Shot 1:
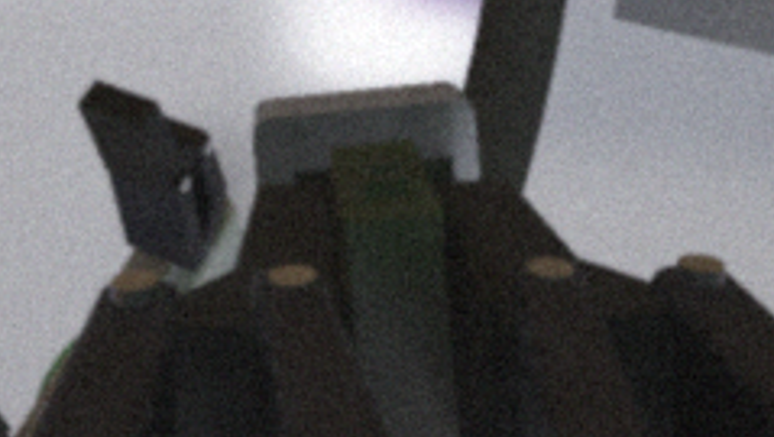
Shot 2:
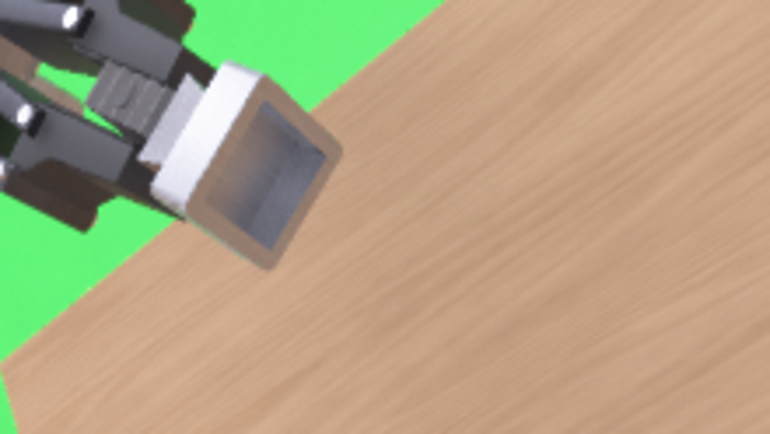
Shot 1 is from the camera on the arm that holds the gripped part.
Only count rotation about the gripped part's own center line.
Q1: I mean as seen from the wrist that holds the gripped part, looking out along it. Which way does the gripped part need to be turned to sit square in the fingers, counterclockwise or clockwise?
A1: Clockwise
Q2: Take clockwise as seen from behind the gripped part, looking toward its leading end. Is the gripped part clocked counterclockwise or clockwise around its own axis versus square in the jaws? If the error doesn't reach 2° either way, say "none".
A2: Counterclockwise
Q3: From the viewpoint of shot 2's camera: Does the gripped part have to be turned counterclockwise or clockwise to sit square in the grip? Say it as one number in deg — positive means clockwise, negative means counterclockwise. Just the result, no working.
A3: -4
